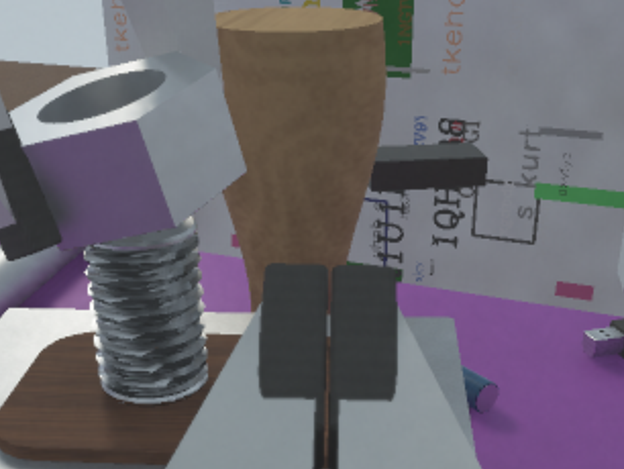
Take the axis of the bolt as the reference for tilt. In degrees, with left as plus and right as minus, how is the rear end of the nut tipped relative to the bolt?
+14°
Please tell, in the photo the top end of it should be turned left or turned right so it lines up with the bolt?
right
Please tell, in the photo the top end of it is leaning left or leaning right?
left
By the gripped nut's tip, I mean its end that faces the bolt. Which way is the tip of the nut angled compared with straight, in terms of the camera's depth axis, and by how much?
Away from the camera, 4°
